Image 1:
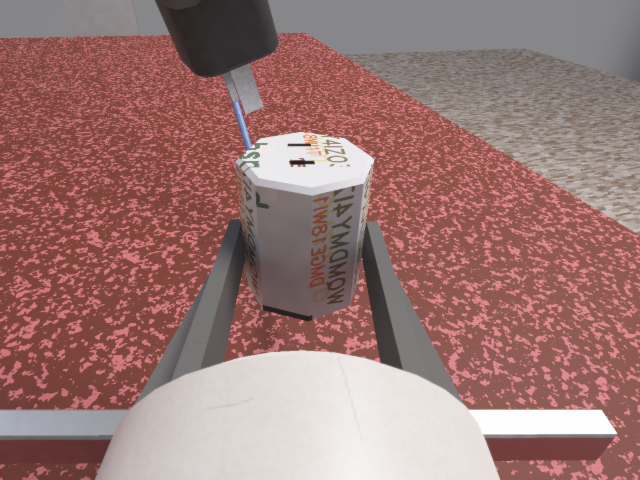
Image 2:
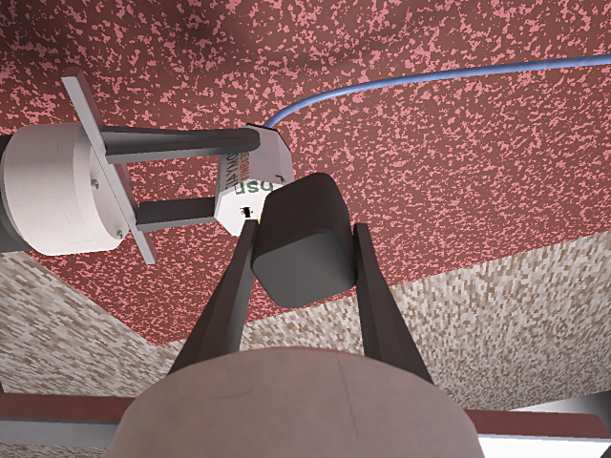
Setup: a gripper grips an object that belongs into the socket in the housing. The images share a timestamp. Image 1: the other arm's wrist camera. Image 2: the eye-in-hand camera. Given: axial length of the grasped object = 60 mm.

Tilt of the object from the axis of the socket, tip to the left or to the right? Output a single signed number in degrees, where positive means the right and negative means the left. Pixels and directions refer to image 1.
15
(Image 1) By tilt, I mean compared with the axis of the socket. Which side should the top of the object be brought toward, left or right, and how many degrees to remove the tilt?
Right, 15°
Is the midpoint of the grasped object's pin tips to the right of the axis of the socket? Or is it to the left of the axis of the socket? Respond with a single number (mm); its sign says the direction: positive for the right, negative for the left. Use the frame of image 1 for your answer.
-16
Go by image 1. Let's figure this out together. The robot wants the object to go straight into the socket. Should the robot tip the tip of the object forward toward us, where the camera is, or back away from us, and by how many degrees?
Forward toward us, 7 degrees.
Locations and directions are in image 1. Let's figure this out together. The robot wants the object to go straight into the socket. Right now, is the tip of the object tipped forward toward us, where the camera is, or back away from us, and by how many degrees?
Back away from us, 7 degrees.
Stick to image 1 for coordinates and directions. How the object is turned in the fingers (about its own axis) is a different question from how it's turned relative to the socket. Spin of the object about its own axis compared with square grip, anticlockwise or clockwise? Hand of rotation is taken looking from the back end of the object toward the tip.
Anticlockwise
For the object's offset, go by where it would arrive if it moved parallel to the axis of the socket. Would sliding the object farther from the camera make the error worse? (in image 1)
Yes
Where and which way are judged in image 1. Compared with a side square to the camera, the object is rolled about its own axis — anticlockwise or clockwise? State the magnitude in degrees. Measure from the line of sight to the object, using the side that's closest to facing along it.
12° anticlockwise
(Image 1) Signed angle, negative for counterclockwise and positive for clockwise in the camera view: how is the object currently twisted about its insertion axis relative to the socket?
-22°
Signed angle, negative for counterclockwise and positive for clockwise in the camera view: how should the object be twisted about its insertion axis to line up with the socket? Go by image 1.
22°
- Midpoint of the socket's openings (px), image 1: (300, 153)
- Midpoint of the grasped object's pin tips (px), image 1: (247, 104)
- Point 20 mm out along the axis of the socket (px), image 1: (301, 84)
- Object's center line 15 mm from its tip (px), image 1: (231, 59)
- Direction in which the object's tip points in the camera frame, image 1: [0.21, 0.70, 0.68]
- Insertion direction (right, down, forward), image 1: [-0.04, 0.81, 0.59]
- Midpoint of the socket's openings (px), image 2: (259, 210)
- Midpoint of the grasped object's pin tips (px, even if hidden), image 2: (307, 189)
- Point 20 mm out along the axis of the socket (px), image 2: (261, 241)
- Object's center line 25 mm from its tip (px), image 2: (306, 217)
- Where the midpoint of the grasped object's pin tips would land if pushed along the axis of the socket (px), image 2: (305, 179)
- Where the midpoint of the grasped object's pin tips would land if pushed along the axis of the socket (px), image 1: (248, 125)
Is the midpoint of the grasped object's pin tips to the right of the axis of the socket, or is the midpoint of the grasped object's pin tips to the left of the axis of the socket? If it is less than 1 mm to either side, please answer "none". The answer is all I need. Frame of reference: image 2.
Right
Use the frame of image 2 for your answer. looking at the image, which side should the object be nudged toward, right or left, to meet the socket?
left
